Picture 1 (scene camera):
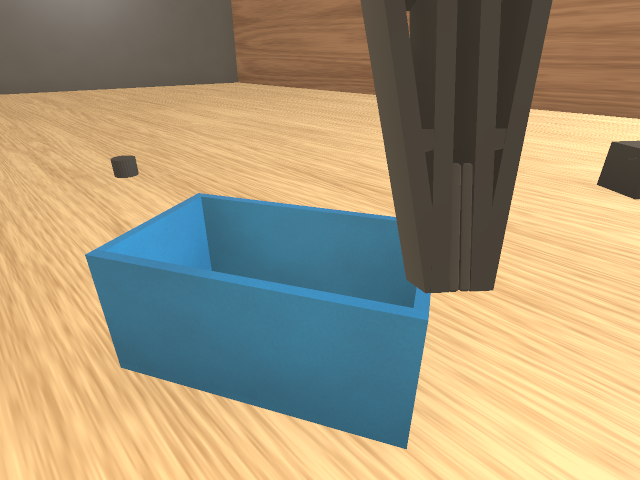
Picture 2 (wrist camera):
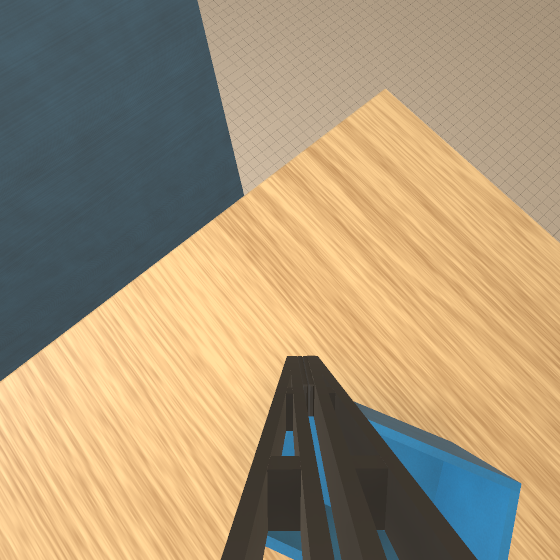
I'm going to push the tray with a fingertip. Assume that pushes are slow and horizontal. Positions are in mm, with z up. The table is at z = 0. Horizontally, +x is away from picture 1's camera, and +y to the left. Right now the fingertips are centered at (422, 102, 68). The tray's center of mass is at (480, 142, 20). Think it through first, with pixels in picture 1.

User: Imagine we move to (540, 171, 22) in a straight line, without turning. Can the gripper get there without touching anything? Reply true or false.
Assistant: Path of the gripper's tip: (446, 284) to (238, 235)
Height above the table: 68 mm to 22 mm
After 92 mm, a finger hits the tray at (294, 208).
Answer: false
